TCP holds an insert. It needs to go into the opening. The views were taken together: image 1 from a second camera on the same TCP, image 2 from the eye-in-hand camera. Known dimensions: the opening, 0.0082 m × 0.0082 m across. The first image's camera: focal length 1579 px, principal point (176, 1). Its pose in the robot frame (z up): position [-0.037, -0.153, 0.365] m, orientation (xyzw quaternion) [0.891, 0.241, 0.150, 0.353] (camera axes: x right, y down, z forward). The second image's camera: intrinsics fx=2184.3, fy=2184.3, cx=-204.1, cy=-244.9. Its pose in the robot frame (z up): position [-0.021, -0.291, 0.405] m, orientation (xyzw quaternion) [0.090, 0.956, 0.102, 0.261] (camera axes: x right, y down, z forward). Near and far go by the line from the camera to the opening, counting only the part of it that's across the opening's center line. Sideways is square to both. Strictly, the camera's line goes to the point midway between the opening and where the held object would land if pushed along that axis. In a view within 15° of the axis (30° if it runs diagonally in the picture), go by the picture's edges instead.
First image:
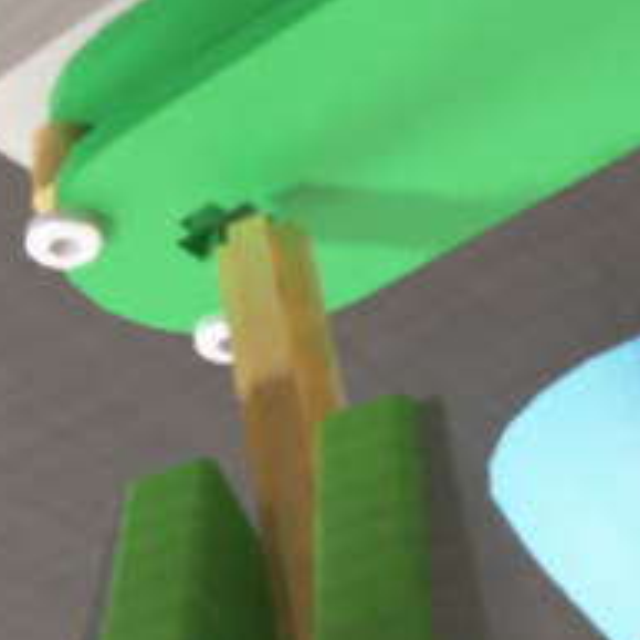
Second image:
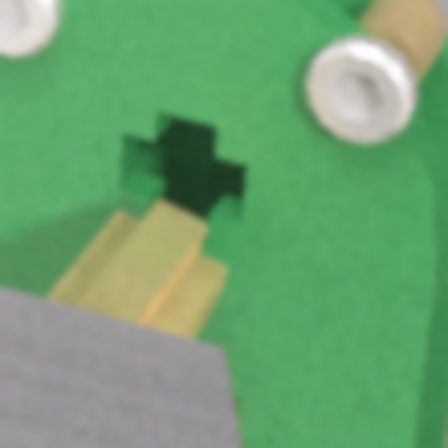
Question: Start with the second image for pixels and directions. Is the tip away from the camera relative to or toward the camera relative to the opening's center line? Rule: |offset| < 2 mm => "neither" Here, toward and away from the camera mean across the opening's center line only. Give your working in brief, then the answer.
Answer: The second image: tip at (165, 260), opening at (181, 177)
The first image: tip at (262, 242), opening at (224, 231)
Let g be the gap along the axis, d the offset away from the second image's camera, and s the offset to the right in the second image
s ≈ 2.3 mm
In the second image it looks 4.6 mm out along the axis: 0.52 g + 0.85 d - 0.01 s = 4.6
In the first image it looks 1.3 mm out along the axis: 0.8 g - 0.06 d - 0.59 s = 1.3
Solving: g = 3.6 mm, d = 3.3 mm
=> Away
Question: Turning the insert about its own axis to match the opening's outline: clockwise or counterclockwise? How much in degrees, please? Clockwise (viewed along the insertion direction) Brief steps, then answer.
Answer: Across its tip, its midline runs from (111, 231) to (220, 290)
Matched to the opening, that would run from (108, 244) to (223, 277)
So it's rolled about 15° clockwise
=> 15° counterclockwise
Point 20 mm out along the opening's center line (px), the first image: (255, 439)
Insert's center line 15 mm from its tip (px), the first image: (292, 398)
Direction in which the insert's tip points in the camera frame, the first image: [-0.11, -0.69, 0.71]
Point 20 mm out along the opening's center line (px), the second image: (61, 324)
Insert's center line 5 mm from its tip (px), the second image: (136, 298)
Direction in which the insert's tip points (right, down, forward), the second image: [0.48, -0.26, 0.84]
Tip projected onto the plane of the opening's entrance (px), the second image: (184, 235)
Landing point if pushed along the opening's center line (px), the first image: (256, 208)
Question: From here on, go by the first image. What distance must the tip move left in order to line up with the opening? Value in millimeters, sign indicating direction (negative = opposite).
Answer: 3.0
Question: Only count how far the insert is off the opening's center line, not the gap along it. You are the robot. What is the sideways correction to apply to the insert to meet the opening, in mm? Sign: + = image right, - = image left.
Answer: -3.0 mm
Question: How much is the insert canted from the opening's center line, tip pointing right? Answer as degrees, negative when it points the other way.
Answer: -1
